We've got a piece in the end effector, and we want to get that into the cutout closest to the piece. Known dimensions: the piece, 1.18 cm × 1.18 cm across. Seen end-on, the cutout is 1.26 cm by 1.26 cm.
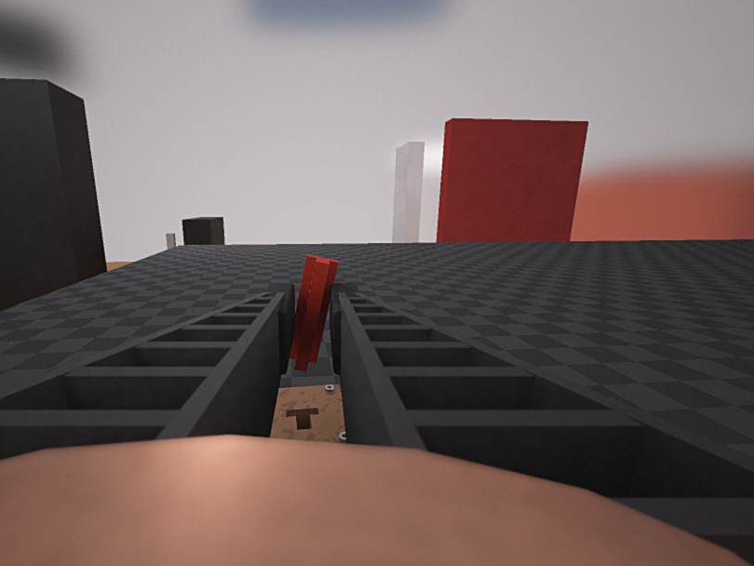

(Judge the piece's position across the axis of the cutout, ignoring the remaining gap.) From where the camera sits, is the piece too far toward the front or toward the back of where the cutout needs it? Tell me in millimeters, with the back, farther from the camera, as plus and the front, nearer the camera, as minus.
+4.5 mm
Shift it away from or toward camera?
Toward
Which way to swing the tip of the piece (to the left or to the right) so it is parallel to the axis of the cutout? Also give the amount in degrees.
Right, 12°
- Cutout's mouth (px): (303, 418)
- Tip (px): (301, 363)
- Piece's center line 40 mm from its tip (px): (322, 261)
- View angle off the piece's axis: 64°
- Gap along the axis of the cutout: 20.5 mm
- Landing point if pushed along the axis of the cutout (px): (301, 411)
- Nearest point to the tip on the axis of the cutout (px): (302, 369)
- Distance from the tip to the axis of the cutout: 4.6 mm
